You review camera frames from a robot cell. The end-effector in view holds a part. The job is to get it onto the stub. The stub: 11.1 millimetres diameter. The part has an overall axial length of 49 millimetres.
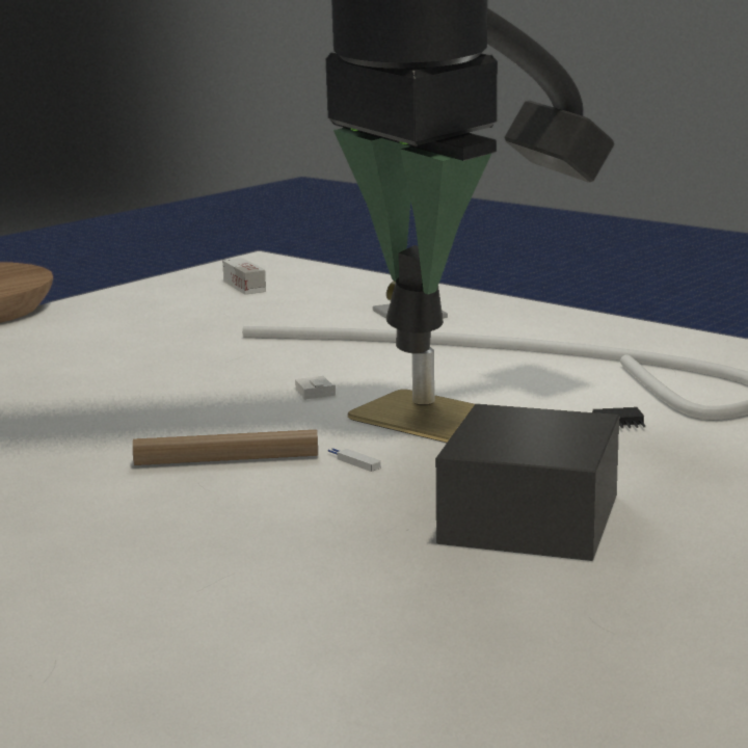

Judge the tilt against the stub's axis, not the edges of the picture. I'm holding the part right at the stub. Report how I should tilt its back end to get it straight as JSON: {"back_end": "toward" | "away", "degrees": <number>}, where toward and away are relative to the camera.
{"back_end": "away", "degrees": 11}
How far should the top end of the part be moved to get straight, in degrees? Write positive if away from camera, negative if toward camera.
+11°
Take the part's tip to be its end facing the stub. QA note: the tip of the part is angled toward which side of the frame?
Left
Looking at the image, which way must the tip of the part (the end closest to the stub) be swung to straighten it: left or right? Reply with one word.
right
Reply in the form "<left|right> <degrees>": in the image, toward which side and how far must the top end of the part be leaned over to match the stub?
left 4
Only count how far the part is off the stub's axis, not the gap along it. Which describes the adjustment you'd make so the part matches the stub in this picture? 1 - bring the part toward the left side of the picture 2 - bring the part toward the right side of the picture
2
